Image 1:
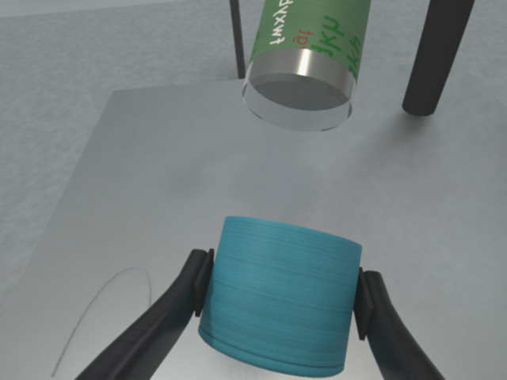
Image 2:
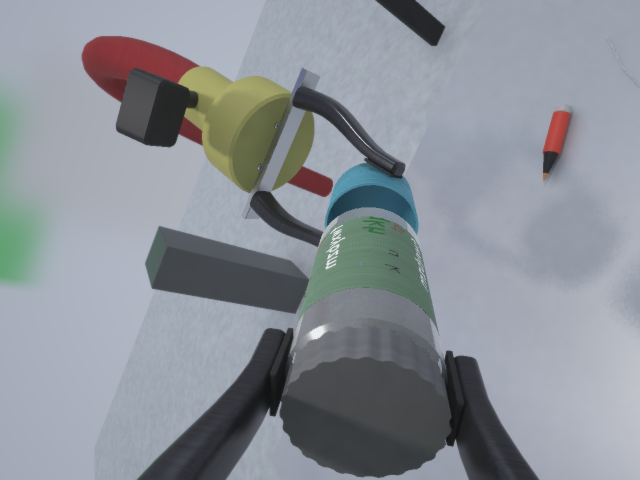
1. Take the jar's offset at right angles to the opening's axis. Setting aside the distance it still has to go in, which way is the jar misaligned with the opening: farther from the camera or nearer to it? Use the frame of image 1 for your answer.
Nearer

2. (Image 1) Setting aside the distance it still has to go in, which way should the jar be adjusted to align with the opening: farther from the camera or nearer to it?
Farther

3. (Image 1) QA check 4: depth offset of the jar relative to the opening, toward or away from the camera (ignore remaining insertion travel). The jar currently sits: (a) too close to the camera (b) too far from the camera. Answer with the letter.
a

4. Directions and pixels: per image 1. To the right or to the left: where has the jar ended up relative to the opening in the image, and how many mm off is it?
To the left, 10 mm

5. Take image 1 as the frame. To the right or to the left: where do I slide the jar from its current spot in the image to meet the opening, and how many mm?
To the right, 10 mm

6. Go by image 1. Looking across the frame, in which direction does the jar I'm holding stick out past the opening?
To the left.
